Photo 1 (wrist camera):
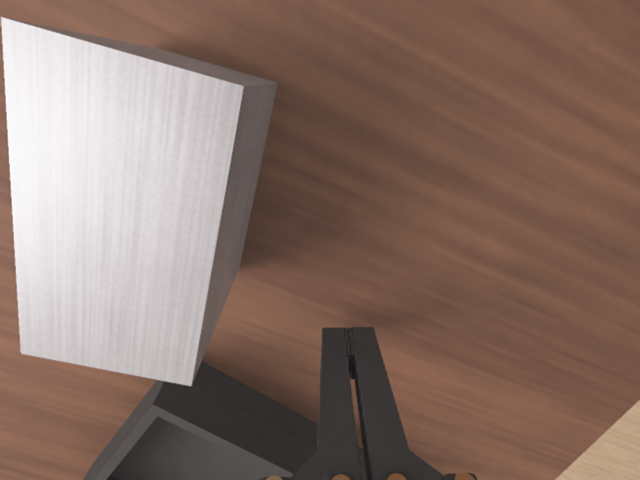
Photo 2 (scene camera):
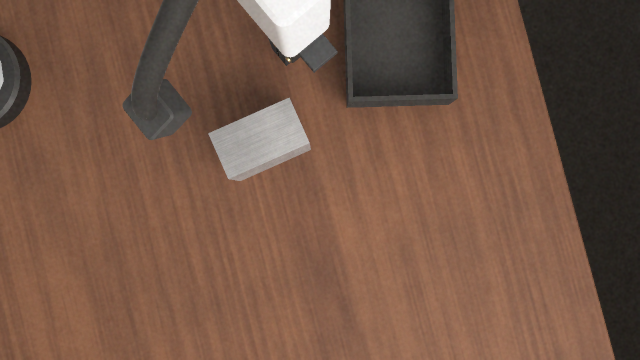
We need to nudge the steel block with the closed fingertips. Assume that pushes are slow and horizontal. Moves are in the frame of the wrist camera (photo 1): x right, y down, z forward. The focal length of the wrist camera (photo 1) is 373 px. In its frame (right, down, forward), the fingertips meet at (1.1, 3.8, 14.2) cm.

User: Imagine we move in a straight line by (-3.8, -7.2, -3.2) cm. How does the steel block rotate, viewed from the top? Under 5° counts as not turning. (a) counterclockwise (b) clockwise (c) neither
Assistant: a

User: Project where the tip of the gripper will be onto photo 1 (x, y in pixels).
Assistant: (227, 124)

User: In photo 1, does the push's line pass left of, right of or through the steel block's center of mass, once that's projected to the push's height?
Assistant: Right of it
